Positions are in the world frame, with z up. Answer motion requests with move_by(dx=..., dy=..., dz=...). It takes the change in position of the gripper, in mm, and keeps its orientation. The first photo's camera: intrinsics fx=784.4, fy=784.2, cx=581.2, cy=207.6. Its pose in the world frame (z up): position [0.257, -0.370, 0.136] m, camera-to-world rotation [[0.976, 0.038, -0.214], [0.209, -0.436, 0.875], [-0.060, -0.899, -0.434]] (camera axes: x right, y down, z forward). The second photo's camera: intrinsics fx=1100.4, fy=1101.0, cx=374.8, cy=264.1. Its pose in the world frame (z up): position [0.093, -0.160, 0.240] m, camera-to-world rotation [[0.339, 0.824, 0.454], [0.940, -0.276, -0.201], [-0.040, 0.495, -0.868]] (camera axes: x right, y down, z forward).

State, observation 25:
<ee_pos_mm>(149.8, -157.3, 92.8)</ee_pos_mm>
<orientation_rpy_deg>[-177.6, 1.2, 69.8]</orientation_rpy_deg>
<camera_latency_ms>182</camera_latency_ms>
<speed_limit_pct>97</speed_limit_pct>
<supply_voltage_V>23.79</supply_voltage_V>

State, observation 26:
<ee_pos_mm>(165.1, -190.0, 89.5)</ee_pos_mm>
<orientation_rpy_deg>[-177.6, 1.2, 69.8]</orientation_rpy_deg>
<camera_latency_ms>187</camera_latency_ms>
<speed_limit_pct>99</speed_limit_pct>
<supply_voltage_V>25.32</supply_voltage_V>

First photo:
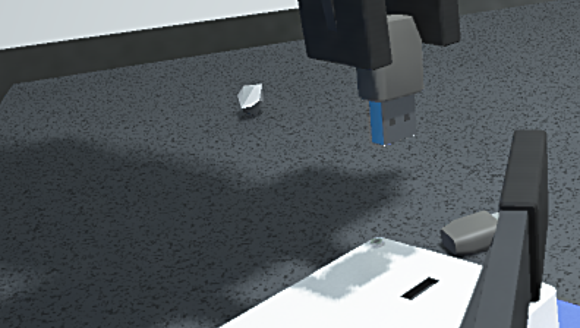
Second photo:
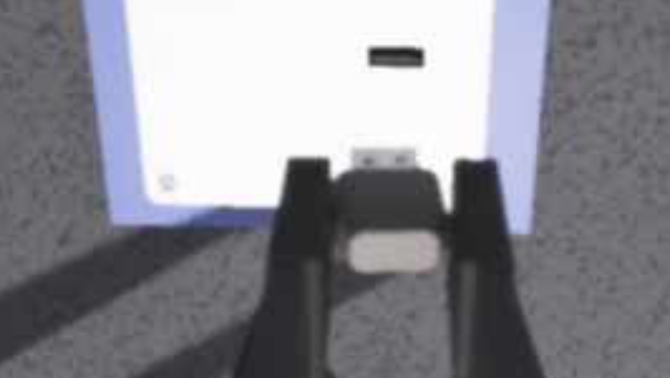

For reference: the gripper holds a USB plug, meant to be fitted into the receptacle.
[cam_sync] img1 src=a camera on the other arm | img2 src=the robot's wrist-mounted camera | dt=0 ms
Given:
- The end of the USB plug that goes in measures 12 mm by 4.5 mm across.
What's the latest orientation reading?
[-177.6, 1.2, 69.8]

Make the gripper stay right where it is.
move_by(dx=0.0, dy=0.0, dz=0.0)

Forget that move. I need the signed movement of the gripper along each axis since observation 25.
(15.3, -32.7, -3.3)

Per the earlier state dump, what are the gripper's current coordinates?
(165.1, -190.0, 89.5)
